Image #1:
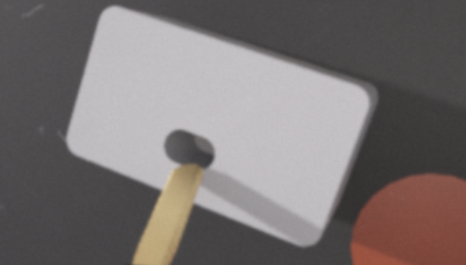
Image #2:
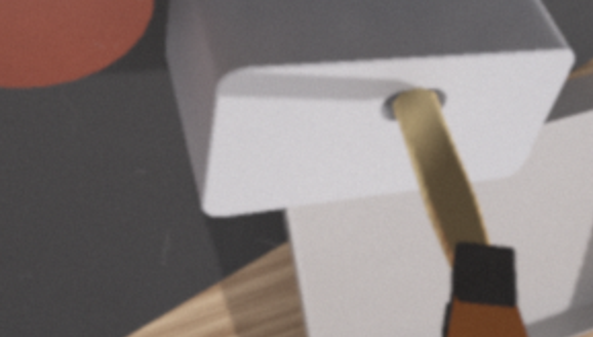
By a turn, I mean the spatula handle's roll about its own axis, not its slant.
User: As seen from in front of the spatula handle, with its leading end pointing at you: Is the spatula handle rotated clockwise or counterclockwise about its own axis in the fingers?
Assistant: clockwise
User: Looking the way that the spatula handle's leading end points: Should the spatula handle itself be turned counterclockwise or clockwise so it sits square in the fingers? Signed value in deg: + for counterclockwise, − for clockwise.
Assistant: -21
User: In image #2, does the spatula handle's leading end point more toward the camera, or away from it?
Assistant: away
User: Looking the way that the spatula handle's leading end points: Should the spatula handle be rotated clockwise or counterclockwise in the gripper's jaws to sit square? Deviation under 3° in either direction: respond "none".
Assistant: clockwise
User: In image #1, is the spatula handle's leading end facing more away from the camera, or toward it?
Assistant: away
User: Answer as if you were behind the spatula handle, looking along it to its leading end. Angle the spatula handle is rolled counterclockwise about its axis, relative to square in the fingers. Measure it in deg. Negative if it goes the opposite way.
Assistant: 21
